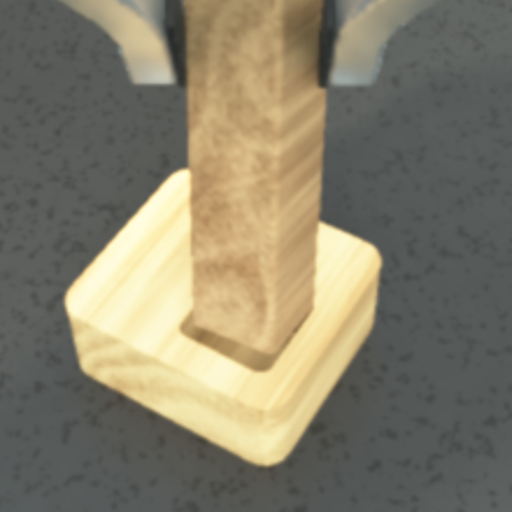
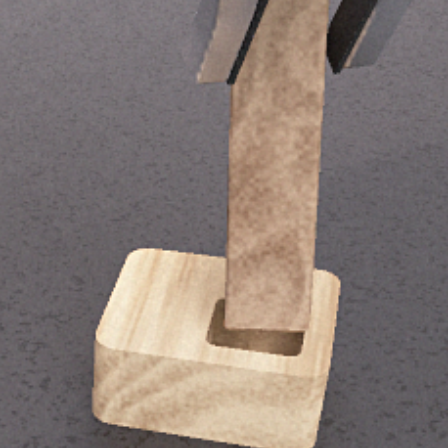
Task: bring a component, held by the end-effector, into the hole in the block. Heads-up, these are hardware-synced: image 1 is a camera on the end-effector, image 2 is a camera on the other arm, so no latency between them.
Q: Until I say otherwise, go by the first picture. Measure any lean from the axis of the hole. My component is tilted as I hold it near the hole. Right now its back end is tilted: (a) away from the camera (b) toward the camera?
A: a
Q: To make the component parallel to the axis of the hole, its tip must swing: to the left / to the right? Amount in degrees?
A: 1° right
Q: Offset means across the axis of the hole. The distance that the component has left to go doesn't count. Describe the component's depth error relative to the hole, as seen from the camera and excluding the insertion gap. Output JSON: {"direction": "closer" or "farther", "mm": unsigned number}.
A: {"direction": "closer", "mm": 2}
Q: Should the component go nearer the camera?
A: No
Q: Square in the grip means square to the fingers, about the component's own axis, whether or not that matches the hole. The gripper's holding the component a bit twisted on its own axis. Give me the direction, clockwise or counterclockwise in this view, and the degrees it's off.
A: Clockwise, 29°
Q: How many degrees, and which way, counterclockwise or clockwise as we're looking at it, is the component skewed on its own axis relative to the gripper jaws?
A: 29 degrees clockwise
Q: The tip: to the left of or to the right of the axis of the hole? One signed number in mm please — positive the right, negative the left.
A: 1
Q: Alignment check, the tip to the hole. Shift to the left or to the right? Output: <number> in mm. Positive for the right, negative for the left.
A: -1
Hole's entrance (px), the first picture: (247, 316)
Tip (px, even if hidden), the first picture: (254, 316)
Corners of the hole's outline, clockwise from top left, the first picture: (230, 260), (319, 302), (265, 377), (173, 331)
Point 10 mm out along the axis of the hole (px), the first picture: (246, 285)
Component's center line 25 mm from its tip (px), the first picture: (255, 209)
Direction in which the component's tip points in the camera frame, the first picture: [0.00, 0.81, 0.59]
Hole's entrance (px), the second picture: (257, 326)
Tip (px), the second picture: (268, 319)
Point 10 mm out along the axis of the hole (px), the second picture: (263, 287)
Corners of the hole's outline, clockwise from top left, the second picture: (217, 296), (308, 308), (300, 358), (203, 344)
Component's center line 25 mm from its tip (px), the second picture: (273, 207)
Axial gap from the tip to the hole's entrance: 3 mm
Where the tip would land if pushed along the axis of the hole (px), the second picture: (266, 329)
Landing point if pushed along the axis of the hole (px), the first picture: (254, 324)
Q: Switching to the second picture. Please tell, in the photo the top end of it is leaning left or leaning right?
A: left
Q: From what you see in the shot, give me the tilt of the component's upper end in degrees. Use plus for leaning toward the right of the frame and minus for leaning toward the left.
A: -6°
